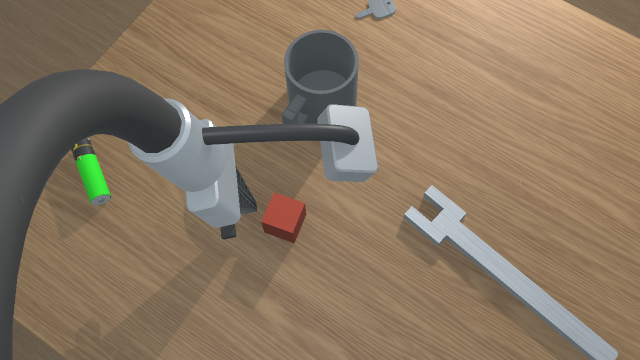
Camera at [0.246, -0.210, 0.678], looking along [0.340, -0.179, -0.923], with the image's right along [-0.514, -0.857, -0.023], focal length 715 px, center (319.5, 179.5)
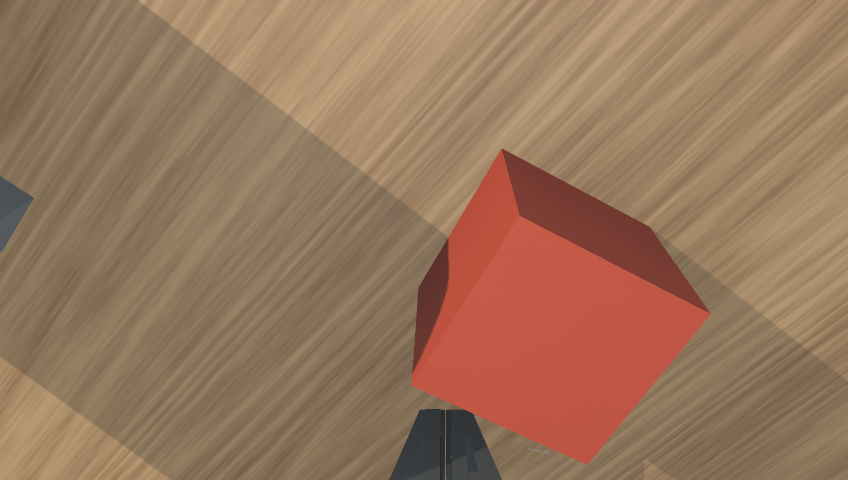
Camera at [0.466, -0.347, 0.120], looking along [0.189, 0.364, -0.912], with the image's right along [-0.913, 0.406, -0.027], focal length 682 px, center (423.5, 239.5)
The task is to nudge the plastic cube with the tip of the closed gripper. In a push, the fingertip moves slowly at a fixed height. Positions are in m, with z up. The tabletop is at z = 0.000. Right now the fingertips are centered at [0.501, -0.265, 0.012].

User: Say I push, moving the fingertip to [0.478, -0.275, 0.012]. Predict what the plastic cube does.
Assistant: It slides, and turns counterclockwise by about 20° (seen from above).

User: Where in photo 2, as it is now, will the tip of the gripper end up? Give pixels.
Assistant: [536, 354]

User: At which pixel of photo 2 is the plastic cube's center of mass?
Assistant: [542, 298]
